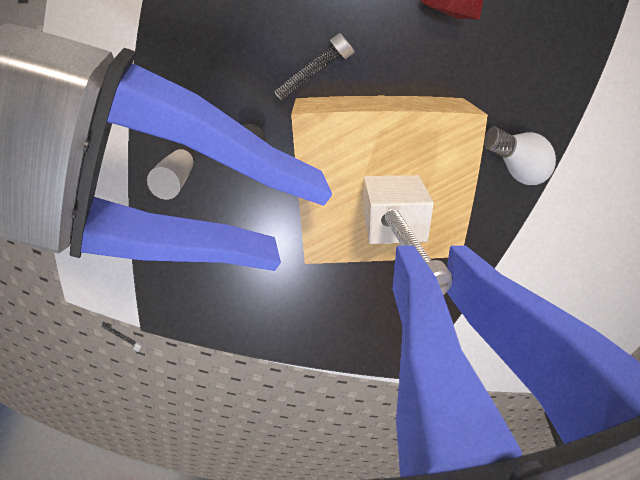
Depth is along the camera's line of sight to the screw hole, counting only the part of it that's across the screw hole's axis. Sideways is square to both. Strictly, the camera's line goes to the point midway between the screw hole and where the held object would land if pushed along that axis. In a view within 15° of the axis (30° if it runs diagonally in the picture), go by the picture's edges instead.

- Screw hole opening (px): (389, 219)
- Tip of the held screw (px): (391, 215)
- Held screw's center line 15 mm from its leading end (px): (402, 231)
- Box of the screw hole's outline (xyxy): [381, 212, 396, 226]
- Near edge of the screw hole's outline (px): (386, 213)
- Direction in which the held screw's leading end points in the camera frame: [-0.18, -0.58, 0.80]
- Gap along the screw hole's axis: 3 mm
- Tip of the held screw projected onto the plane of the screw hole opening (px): (390, 211)
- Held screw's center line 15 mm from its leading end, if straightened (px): (396, 231)
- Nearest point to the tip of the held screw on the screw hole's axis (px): (390, 223)
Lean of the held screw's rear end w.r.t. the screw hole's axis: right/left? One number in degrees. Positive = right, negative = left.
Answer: 9.6
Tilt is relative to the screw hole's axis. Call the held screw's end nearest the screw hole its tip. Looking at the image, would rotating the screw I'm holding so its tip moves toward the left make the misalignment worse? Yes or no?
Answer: Yes
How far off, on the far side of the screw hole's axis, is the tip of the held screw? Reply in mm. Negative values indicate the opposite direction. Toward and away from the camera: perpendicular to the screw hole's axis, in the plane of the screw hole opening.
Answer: -5
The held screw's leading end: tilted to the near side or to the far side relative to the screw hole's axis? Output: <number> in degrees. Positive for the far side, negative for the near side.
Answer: -3.8
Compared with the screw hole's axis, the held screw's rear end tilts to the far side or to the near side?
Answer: Far side
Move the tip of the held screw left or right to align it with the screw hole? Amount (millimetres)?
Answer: 2 mm left
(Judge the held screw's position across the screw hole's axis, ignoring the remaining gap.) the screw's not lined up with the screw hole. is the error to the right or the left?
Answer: to the right
